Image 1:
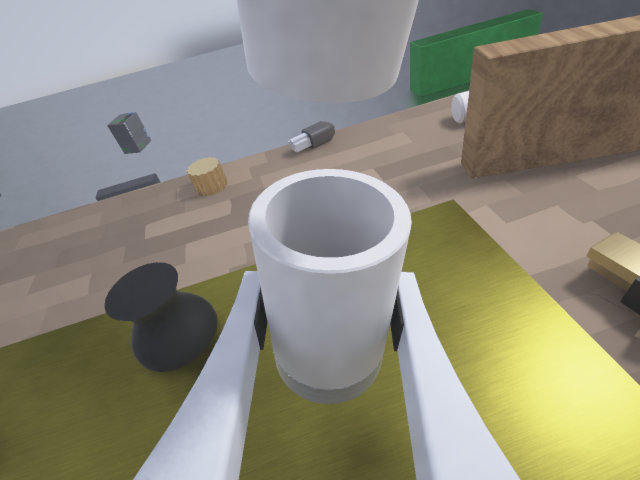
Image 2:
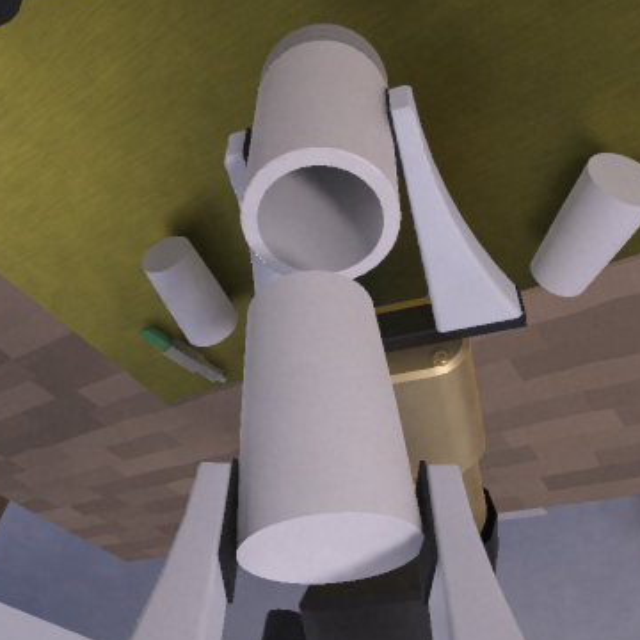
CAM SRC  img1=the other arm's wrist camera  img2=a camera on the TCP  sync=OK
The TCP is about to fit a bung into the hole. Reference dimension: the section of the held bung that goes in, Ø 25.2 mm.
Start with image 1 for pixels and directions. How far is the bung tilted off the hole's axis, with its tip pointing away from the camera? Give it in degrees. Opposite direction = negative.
6
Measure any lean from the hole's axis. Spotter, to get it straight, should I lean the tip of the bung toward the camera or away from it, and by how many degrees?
Toward the camera, 6°
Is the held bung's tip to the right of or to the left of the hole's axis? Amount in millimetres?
left, 1.2 mm
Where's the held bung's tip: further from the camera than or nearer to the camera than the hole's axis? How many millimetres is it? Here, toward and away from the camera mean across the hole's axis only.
further, 0.6 mm
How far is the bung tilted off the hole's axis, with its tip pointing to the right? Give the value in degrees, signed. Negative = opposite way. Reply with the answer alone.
-4
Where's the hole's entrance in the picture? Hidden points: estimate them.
[329, 211]
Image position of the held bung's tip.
[323, 65]
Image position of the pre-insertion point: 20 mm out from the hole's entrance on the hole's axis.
[330, 116]
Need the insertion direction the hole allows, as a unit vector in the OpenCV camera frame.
[0.00, 0.72, 0.70]
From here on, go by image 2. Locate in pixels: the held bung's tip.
[310, 317]
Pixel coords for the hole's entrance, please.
[320, 223]
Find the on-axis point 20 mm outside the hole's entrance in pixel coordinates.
[318, 289]
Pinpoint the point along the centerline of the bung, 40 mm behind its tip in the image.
[328, 523]
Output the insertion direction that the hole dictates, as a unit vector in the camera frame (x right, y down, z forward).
[0.01, -0.80, 0.60]
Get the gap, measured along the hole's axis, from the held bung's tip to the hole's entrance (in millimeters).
27.7 mm
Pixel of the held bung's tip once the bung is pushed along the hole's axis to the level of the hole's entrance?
[314, 222]
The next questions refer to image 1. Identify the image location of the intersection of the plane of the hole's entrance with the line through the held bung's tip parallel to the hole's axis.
[324, 209]
